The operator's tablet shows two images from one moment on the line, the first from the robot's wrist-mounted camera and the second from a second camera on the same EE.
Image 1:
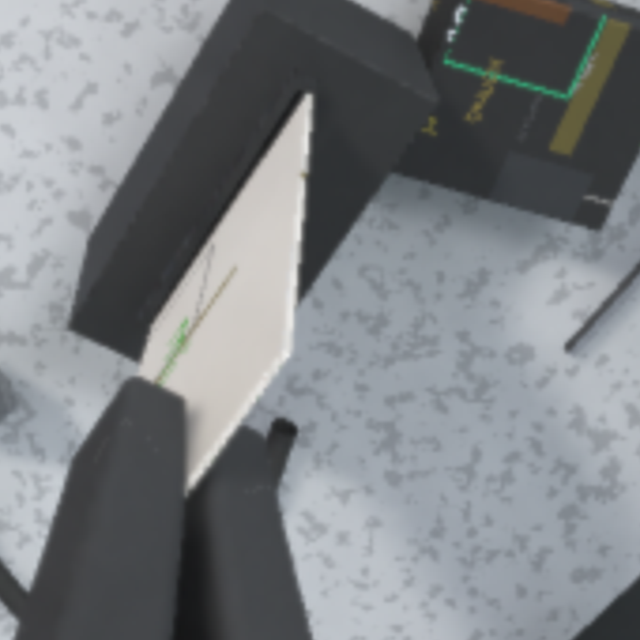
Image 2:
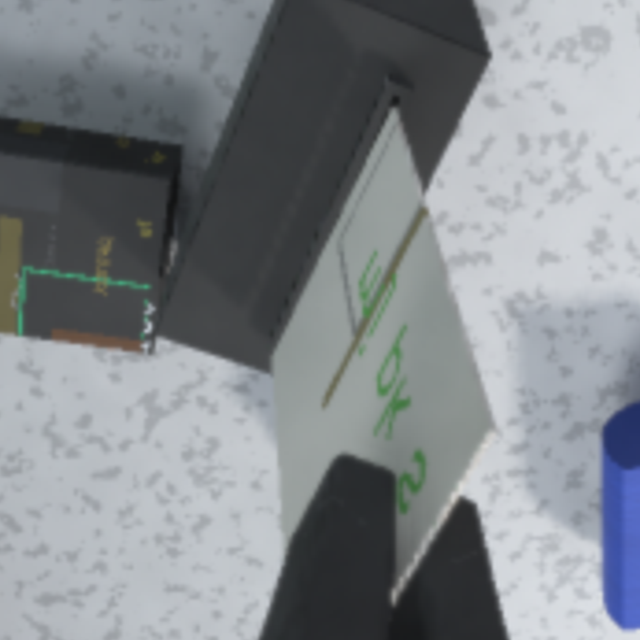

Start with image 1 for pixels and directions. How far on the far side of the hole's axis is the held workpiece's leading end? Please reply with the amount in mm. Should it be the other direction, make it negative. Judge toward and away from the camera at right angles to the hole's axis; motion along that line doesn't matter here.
-0.9
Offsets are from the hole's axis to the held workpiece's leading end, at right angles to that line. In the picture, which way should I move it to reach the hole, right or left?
left
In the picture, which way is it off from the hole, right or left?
right
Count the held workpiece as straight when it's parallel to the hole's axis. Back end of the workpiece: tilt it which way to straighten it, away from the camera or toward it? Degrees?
Away from the camera, 3°
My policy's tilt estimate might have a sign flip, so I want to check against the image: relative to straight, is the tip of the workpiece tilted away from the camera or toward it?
The tip is tilted away from the camera.
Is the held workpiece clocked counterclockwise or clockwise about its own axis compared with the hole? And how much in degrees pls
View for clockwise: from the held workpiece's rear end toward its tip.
1 degree clockwise
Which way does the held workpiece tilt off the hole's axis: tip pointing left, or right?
right
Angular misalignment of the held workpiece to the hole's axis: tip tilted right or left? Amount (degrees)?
5 degrees right
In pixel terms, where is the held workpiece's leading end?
[229, 215]
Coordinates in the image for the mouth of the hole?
[222, 214]
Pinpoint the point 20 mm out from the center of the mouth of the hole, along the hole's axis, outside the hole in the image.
[221, 269]
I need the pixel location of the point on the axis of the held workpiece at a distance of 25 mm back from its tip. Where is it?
[214, 279]
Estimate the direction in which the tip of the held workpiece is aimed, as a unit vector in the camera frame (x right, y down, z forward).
[0.12, -0.36, 0.92]
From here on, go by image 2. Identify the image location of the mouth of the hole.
[336, 228]
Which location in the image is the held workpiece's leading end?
[331, 239]
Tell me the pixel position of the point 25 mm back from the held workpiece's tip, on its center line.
[343, 316]
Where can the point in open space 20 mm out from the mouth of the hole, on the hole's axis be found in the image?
[335, 283]
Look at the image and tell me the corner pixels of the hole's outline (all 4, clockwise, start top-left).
[391, 99], [398, 102], [287, 345], [281, 343]
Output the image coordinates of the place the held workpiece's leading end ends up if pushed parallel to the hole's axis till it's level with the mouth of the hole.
[331, 233]
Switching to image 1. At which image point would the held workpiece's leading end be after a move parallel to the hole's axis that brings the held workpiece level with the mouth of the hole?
[229, 209]
